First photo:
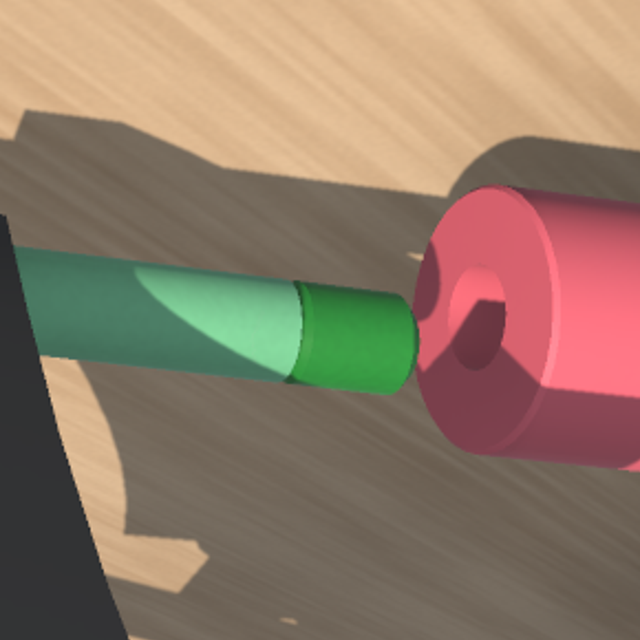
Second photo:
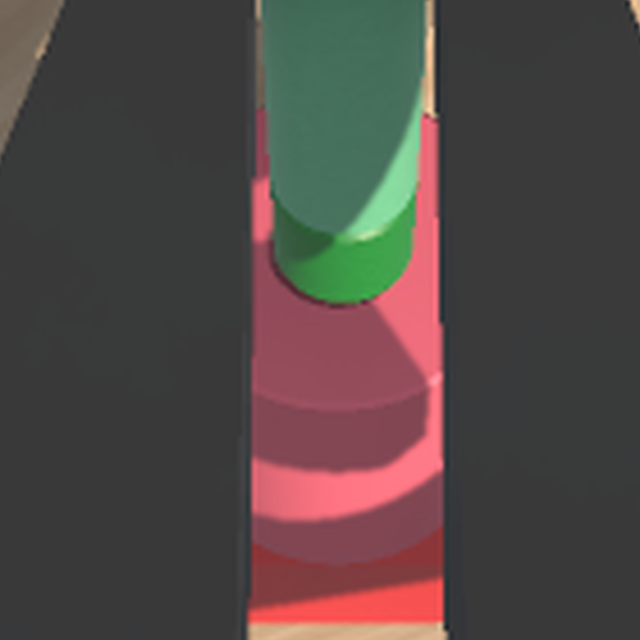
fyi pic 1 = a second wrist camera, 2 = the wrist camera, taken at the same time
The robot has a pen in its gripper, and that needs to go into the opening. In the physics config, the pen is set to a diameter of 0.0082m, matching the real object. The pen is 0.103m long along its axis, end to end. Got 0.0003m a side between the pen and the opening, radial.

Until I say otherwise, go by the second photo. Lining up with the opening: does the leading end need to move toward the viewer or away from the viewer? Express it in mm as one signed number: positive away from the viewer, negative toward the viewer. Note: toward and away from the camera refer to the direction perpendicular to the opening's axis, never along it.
3.8
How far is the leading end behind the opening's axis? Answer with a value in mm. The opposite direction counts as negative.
-3.8
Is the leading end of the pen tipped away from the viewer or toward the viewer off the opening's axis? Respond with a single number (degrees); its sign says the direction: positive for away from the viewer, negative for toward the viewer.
-0.4
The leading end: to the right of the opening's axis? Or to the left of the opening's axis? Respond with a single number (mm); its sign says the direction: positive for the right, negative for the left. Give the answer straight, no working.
0.4
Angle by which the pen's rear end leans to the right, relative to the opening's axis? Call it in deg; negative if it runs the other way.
-0.1
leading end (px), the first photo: (400, 344)
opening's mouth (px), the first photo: (476, 317)
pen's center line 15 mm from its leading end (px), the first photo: (223, 323)
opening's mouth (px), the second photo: (337, 244)
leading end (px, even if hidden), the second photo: (343, 246)
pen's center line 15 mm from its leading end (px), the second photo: (344, 128)
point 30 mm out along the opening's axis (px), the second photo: (338, 2)
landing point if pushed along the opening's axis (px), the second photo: (342, 298)
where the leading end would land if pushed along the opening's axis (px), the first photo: (489, 354)
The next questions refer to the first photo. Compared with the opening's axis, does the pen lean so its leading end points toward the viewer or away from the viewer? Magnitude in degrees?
toward, 0.3 deg
